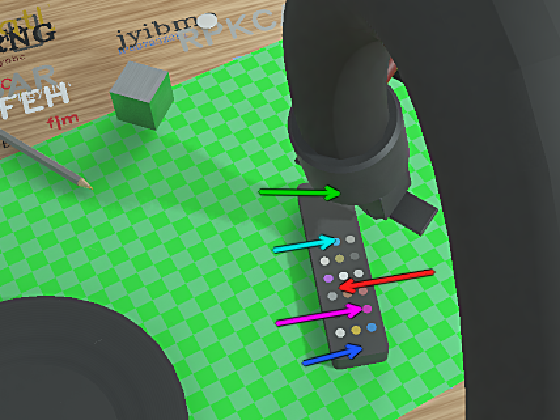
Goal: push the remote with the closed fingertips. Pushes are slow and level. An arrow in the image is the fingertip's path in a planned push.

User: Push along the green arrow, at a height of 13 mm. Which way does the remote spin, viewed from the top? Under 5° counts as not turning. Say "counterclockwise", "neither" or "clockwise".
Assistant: clockwise

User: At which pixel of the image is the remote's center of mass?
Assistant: (340, 268)

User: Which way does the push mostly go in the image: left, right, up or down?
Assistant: right

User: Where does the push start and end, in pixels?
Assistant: From (260, 191) to (337, 193)
